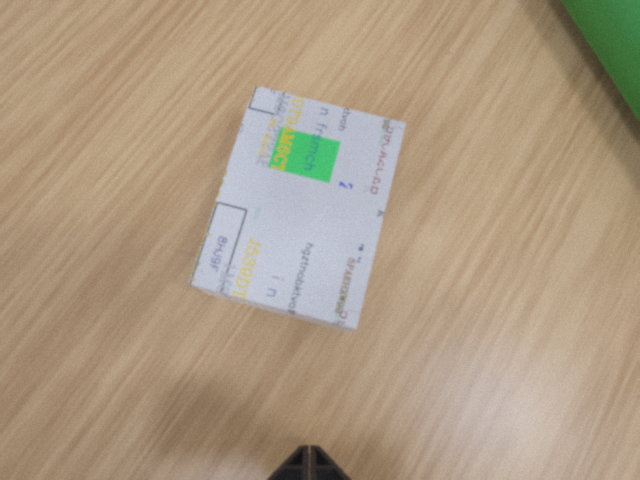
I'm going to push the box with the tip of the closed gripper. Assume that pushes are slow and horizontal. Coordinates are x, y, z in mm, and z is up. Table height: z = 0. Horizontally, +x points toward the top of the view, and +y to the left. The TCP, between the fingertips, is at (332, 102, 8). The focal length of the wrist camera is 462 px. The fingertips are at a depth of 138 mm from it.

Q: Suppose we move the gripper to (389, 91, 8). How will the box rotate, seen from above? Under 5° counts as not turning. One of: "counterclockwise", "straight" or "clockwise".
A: counterclockwise
